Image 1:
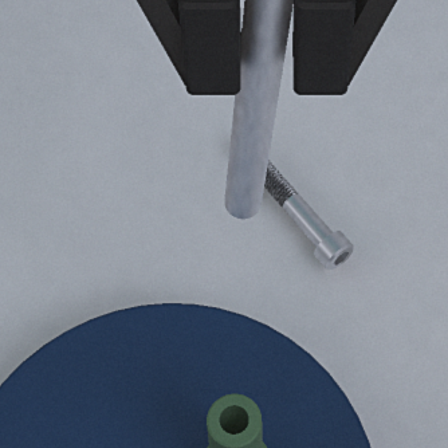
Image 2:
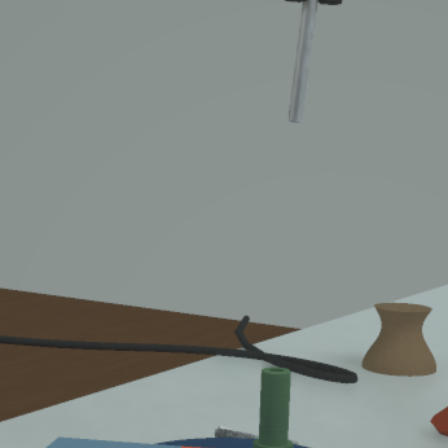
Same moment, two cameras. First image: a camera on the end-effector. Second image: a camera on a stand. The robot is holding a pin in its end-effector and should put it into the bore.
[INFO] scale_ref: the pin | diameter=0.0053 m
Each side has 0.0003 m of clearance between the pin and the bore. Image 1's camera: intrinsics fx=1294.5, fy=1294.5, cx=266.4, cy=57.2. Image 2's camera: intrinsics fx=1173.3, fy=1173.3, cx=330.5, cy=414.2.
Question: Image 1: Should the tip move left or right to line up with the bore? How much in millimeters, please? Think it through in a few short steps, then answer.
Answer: Tip at [242, 203], bore at [234, 419]
Gap along the axis ≈ 89.6 mm
Pushed straight in, it lands at [249, 420]
Its miss has a component of 15.4 px right
Scale that way ≈ 5.02 px/mm
Offset = 15.4 / 5.02 = 3.1 mm
Answer: left, 3.1 mm
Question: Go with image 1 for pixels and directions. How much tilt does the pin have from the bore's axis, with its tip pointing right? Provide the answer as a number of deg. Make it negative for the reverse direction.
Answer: -4
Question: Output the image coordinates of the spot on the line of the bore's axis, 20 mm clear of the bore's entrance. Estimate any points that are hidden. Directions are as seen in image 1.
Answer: [232, 382]
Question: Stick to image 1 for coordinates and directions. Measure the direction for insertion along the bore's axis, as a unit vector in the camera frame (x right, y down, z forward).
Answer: [0.00, 0.57, 0.82]
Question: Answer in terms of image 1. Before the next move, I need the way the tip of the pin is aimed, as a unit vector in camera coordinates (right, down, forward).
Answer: [-0.07, 0.51, 0.85]
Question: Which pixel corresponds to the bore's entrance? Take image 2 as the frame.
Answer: [276, 370]
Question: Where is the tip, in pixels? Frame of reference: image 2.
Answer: [295, 122]
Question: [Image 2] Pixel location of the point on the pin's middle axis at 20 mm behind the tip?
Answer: [302, 63]
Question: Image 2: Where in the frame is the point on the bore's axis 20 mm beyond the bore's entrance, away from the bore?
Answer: [278, 316]
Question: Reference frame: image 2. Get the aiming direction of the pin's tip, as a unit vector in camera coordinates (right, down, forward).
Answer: [-0.14, 0.95, 0.29]
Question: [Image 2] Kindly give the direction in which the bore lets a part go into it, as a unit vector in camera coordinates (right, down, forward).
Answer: [-0.05, 0.97, 0.25]
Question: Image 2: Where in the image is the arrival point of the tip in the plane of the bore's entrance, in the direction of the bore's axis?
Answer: [284, 370]
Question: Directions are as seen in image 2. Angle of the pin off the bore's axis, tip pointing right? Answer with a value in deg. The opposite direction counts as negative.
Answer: -5
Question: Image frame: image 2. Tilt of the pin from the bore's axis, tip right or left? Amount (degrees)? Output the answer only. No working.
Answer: left, 5°
